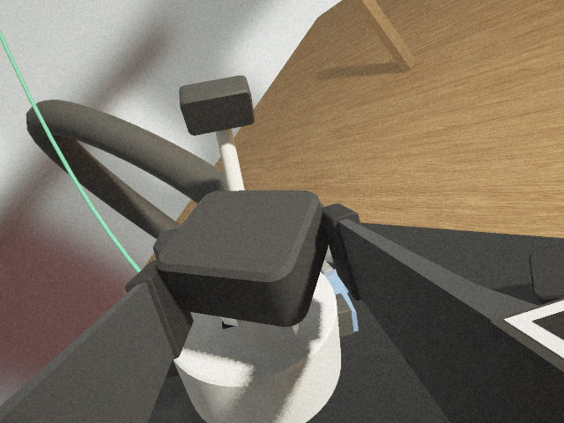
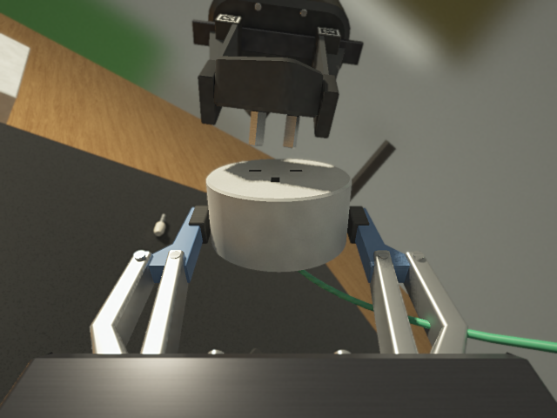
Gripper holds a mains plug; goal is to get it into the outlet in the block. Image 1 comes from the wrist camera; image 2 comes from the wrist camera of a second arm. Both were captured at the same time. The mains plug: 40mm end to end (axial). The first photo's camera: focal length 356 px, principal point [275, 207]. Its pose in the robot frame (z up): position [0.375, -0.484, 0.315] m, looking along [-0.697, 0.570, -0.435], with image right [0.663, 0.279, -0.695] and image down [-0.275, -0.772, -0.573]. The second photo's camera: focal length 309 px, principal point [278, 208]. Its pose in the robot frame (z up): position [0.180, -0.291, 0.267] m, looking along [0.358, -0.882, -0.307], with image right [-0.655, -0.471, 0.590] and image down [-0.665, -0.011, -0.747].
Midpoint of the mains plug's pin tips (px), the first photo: [269, 304]
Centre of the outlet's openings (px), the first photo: [253, 301]
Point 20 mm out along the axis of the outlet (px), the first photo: [245, 265]
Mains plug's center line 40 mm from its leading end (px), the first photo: [238, 225]
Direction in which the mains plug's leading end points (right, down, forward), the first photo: [0.24, 0.78, 0.57]
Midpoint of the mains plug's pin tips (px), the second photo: [263, 145]
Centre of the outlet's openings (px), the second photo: [275, 175]
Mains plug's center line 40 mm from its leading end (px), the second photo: [271, 65]
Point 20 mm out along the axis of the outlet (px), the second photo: [275, 135]
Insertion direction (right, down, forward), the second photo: [0.00, 0.93, 0.38]
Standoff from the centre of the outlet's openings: 12.3 mm
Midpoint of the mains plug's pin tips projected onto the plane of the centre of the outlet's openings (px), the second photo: [263, 167]
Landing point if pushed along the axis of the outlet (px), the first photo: [274, 326]

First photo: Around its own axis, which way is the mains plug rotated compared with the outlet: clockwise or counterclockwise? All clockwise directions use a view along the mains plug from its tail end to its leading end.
Clockwise

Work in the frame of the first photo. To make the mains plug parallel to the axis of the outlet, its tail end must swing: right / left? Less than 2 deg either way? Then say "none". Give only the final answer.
Right

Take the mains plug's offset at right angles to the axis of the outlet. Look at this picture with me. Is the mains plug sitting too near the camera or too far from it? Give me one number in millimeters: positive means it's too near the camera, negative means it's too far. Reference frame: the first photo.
+17.0 mm

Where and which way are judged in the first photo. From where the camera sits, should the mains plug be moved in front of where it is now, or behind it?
behind

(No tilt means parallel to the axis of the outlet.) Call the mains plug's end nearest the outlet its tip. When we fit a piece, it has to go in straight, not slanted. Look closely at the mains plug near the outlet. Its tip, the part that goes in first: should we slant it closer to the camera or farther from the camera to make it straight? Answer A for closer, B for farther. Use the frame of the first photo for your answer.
A

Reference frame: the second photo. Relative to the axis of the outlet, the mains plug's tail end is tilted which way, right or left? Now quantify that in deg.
Right, 6.7 deg
